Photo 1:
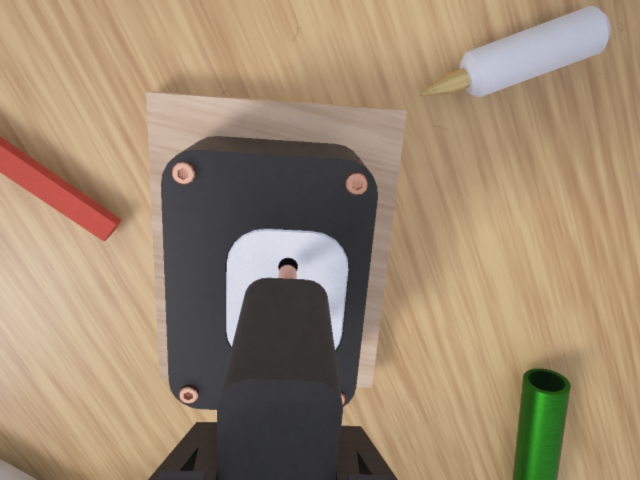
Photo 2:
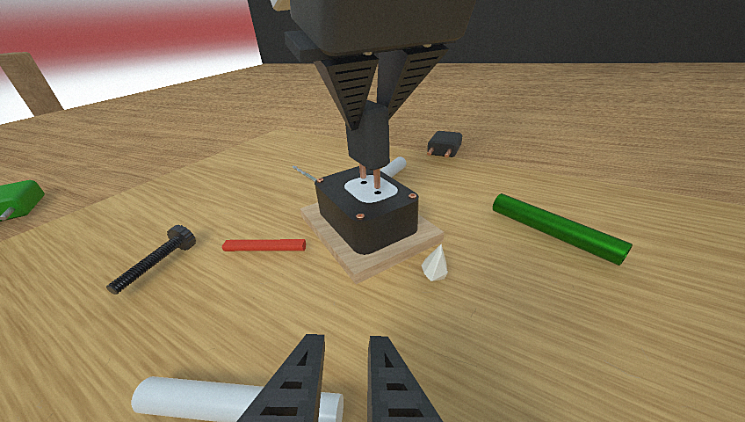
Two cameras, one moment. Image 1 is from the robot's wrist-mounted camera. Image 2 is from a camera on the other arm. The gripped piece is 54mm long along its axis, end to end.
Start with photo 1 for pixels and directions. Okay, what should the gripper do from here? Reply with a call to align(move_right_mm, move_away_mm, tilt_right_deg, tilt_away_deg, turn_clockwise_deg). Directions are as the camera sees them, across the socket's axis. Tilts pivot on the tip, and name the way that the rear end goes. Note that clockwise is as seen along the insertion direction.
align(0.0, 0.0, 0, 0, 0)
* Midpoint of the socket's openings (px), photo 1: (286, 301)
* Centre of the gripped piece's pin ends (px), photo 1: (285, 308)
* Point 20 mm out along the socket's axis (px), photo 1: (284, 342)
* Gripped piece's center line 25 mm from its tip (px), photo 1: (282, 366)
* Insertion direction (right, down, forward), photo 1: [-0.04, -0.33, 0.94]
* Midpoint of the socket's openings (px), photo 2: (370, 187)
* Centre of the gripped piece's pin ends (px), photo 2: (370, 182)
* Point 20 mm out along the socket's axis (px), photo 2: (368, 161)
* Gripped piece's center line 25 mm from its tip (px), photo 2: (367, 148)
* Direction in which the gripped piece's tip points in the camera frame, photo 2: [0.06, 0.83, 0.56]
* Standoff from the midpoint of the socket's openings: 3.8 mm
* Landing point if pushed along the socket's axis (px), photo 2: (370, 187)
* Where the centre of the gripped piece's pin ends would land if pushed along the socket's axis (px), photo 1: (286, 301)
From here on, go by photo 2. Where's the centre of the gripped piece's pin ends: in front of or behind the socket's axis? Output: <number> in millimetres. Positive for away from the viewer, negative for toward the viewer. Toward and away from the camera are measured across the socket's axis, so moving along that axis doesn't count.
0.0
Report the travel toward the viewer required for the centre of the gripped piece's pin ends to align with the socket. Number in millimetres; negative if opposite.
0.0
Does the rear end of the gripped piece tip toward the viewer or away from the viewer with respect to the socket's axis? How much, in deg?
0 deg
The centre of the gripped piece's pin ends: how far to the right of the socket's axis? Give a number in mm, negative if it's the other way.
0.0
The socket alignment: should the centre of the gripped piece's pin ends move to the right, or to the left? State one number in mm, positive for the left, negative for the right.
0.0
